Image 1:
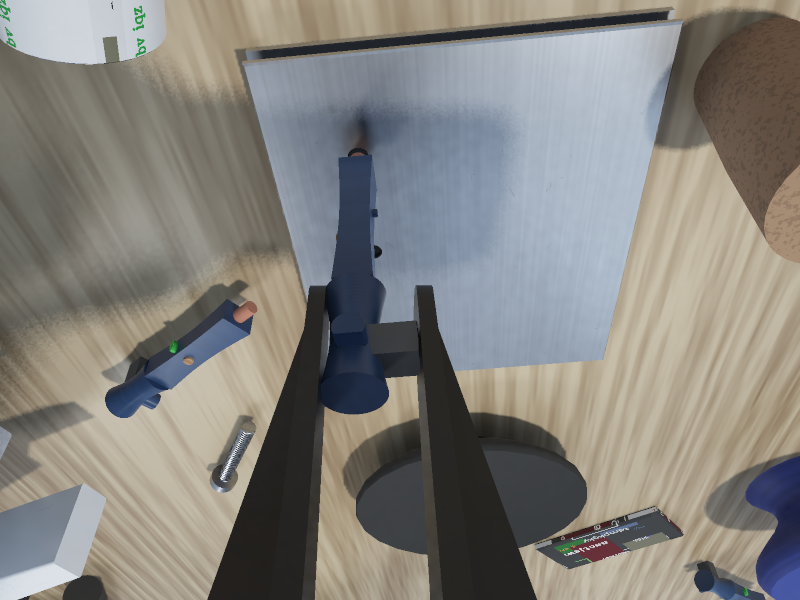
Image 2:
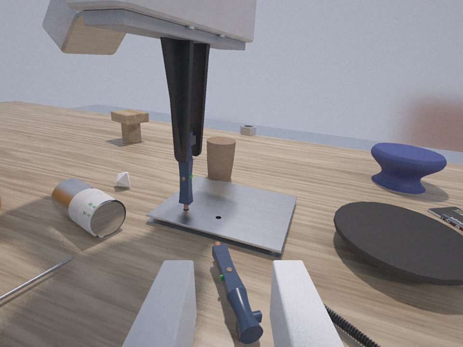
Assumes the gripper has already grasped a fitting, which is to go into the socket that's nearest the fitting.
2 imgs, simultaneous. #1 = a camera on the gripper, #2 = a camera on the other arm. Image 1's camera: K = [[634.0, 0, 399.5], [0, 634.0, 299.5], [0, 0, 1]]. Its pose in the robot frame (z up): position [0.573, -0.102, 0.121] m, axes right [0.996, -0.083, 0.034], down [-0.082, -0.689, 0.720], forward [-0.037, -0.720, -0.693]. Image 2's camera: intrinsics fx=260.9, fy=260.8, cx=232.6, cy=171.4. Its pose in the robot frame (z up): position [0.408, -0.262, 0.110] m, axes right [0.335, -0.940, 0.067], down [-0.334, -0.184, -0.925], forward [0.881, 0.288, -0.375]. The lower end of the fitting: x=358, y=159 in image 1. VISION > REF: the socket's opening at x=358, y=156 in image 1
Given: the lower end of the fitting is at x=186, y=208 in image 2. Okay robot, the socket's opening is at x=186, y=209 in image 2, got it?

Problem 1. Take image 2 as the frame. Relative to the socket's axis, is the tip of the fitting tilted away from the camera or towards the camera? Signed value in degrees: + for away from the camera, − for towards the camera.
0

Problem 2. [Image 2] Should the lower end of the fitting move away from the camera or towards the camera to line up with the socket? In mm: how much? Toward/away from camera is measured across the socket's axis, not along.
0 mm

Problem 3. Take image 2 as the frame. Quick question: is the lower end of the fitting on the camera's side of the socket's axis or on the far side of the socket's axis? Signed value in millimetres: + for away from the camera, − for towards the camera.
0

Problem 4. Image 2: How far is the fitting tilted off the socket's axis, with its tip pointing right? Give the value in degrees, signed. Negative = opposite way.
0
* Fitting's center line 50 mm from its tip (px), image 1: x=354, y=342
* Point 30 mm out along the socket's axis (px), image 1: x=356, y=252
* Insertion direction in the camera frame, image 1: [-0.03, -0.72, 0.69]
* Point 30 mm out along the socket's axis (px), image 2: x=186, y=173
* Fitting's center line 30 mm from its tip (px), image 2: x=185, y=171
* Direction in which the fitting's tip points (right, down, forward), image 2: [-0.06, 0.93, 0.37]
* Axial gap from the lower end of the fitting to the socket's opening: 1 mm
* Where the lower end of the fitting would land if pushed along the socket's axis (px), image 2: x=186, y=209
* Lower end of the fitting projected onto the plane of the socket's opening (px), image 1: x=358, y=157

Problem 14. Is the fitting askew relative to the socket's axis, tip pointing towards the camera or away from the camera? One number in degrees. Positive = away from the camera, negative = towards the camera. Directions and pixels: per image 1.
0
